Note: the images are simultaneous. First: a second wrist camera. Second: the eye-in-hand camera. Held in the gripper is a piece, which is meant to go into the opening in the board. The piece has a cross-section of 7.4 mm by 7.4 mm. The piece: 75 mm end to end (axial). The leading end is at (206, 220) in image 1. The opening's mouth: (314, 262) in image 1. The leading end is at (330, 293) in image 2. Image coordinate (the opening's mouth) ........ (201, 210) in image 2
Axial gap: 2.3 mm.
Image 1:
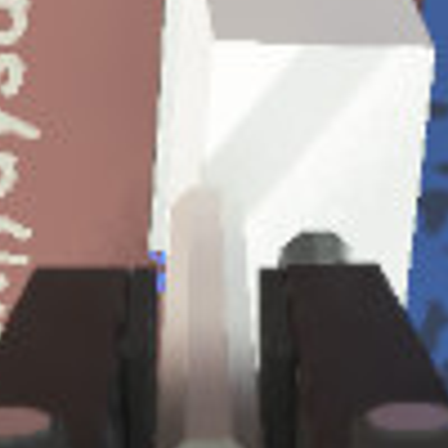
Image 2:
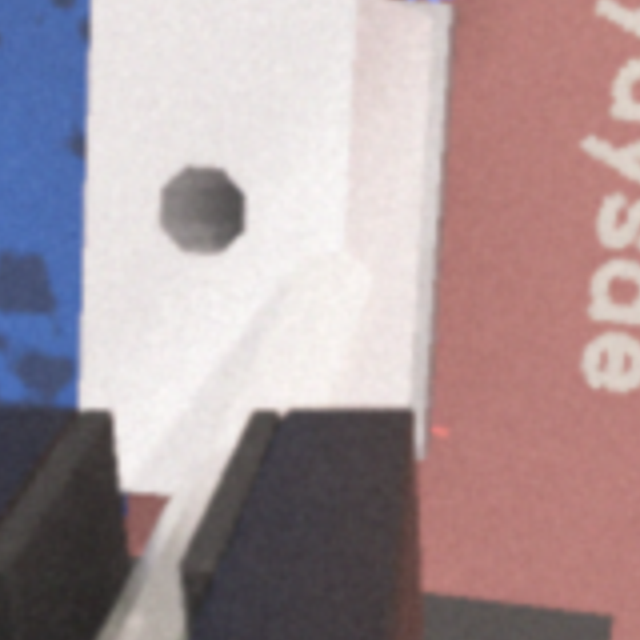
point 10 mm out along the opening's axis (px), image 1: (326, 309)
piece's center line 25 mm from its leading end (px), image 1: (207, 288)
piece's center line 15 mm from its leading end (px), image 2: (306, 350)
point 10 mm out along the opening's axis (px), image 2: (169, 213)
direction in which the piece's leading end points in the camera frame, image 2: [0.00, -0.40, 0.92]
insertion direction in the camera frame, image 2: [0.07, -0.17, 0.98]
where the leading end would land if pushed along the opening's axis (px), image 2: (336, 291)
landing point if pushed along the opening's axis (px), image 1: (204, 210)
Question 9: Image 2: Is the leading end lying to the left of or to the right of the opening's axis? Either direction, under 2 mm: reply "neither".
right
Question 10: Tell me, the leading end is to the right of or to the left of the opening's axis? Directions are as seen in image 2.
right
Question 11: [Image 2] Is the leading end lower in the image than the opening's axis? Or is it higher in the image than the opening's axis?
lower
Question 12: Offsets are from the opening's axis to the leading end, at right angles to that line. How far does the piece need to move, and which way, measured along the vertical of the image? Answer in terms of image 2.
6.9 mm toward the top
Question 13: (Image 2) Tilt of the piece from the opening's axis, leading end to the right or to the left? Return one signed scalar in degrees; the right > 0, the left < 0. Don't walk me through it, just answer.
-4
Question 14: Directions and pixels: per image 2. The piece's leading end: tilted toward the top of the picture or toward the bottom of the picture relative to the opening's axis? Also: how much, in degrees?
14 deg up
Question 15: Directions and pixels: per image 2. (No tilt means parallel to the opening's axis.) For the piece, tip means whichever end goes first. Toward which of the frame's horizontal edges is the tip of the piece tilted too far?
Toward the top edge
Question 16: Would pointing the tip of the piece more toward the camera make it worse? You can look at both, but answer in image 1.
No
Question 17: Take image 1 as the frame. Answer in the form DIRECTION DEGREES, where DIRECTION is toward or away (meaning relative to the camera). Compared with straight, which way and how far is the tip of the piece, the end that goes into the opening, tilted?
away 14
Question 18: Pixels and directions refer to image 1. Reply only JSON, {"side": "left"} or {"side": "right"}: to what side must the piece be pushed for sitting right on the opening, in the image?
{"side": "right"}
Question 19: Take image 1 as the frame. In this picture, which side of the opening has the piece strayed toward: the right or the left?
It has strayed toward the left.
